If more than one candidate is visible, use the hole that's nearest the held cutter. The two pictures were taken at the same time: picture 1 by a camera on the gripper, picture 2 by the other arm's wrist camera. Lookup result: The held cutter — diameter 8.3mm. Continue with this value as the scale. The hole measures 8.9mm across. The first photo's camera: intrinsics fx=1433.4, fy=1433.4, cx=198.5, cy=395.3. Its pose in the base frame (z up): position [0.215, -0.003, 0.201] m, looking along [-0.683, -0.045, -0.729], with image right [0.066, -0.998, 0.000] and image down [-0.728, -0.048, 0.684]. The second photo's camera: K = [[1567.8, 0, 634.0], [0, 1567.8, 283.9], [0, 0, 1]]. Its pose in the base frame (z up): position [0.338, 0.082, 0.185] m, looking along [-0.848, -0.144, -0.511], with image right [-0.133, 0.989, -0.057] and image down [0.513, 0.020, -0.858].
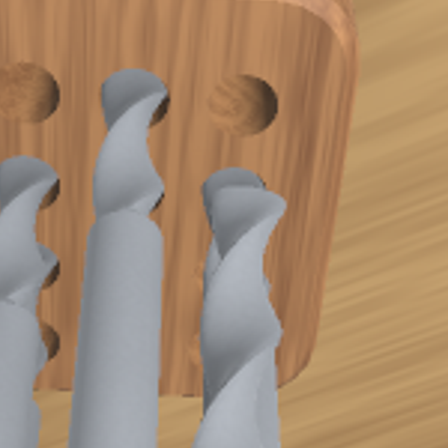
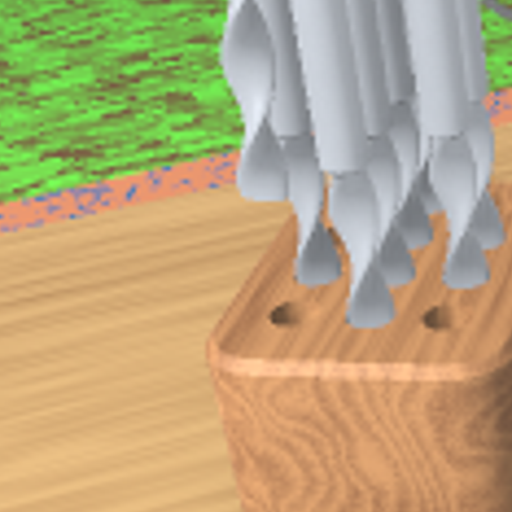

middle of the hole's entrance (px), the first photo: [242, 106]
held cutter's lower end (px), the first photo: [249, 200]
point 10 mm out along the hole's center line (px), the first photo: [244, 151]
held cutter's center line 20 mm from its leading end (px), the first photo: [241, 321]
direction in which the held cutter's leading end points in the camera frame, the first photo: [0.06, -0.70, 0.71]
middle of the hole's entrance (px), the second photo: [295, 313]
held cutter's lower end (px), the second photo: [264, 196]
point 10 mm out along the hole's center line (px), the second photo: [285, 262]
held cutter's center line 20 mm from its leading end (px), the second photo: [251, 80]
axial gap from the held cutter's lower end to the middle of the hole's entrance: 24.2 mm
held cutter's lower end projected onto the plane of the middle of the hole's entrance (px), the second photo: [290, 322]
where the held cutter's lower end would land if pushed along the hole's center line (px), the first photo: [244, 85]
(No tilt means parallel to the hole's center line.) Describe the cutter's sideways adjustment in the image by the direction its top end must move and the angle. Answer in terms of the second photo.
Left, 4°
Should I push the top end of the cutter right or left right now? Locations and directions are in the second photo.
Left
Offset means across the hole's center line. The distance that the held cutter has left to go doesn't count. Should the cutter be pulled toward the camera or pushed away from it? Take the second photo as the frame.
pushed
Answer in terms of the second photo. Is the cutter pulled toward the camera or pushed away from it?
pulled
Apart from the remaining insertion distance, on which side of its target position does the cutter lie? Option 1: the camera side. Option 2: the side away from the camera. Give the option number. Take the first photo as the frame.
1
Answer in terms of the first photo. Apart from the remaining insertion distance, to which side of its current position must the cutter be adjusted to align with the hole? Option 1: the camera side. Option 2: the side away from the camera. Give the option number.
2
